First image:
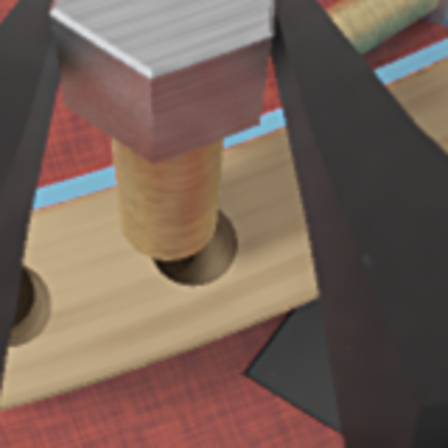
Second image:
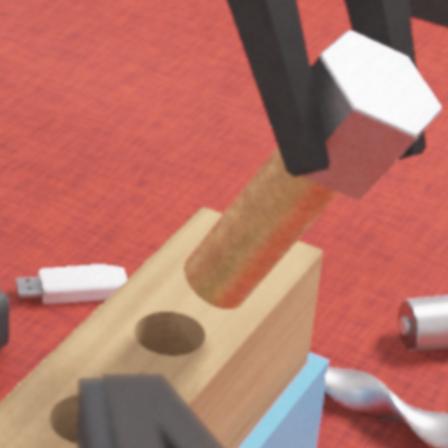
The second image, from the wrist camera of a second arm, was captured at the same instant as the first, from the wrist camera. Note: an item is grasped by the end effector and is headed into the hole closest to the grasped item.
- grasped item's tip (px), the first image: [167, 217]
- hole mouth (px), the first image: [193, 243]
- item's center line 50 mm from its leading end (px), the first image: [167, 35]
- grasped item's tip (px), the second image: [215, 280]
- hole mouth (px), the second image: [169, 333]
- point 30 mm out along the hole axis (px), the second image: [178, 214]
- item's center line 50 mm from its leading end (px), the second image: [349, 121]
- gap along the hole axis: 13.1 mm
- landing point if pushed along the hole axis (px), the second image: [210, 330]
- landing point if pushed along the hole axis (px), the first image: [149, 219]

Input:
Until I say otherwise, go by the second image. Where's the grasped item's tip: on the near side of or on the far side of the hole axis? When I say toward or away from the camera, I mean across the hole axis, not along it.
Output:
far side

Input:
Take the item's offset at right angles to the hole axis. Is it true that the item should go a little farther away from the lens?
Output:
No

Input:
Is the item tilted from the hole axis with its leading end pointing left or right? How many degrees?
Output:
left, 26°

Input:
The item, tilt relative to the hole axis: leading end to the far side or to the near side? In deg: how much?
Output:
far side, 9°

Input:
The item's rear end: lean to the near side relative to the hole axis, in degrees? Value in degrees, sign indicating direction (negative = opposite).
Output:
9

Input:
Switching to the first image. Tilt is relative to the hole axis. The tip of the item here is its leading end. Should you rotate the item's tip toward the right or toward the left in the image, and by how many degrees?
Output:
Toward the left, 12°

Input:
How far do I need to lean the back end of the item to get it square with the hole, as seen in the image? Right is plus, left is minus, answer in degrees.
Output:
12°

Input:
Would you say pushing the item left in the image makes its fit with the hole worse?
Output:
Yes

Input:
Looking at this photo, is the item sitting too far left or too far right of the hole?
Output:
It's sitting too far left.
